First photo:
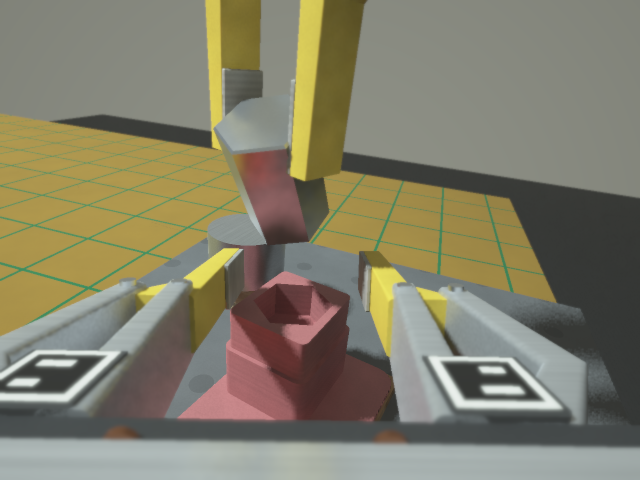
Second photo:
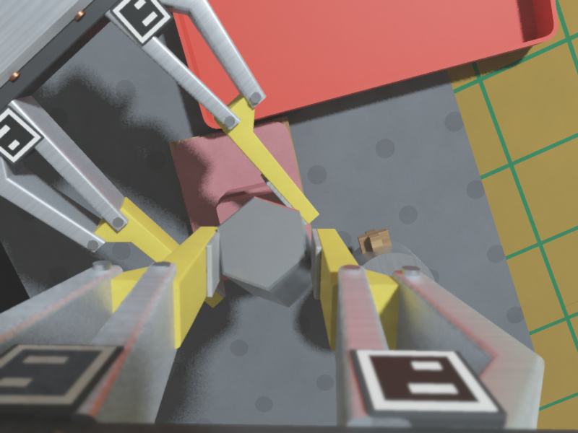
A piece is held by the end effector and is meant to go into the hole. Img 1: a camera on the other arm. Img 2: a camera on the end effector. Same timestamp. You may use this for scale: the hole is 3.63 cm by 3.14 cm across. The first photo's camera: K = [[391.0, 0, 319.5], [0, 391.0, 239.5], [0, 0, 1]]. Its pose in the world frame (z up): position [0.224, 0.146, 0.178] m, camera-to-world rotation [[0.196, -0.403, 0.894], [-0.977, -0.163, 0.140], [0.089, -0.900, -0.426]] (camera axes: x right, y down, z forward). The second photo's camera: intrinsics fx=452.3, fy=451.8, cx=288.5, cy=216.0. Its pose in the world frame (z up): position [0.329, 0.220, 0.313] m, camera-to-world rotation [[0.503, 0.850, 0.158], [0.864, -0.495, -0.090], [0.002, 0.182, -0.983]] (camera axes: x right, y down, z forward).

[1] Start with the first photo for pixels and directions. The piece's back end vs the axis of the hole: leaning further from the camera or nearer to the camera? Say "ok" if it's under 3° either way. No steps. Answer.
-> nearer

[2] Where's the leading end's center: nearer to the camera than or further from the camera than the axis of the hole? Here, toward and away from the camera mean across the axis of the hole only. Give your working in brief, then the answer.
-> The first photo: leading end at (290, 217), hole at (293, 302)
The second photo: leading end at (282, 269), hole at (260, 236)
Let g be the gap along the axis, d the offset away from the first photo's camera, and s the offset to the right in the first photo
s ≈ -4.0 mm
In the first photo it looks 37.8 mm out along the axis: 0.82 g + 0.57 d + 0.01 s = 37.8
In the second photo it looks 13.9 mm across the axis (right is positive): 0.85 d - 0.52 s = 13.9
Solving: g = 36.5 mm, d = 13.9 mm
=> further

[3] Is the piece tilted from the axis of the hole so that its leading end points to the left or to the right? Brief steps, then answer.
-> Leading end at (290, 217)
50 mm back along its center line: (262, 123)
If it were straight, that would be at (297, 100)
The difference has a component of 30.1 px to the left
At about 2.7 px/mm, that's 30.1 / 2.7 = 11.1 mm
Its back end leans asin(11.1 / 50) = 13° that way, so its leading end points to the right
=> right
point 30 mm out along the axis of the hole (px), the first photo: (297, 244)
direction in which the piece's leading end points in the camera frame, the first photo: [0.13, 0.61, 0.78]
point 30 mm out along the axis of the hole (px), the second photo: (256, 250)
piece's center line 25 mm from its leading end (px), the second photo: (273, 257)
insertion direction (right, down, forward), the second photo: [0.00, -0.18, 0.98]
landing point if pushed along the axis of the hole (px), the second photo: (283, 249)
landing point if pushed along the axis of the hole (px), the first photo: (285, 286)

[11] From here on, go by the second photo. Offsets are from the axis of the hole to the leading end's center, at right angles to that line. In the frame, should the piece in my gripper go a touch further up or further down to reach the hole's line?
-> up

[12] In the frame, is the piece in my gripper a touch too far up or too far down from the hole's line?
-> down

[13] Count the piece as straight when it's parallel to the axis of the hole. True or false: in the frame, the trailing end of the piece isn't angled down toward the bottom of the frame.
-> True

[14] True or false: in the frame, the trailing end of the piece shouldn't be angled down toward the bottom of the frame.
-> False
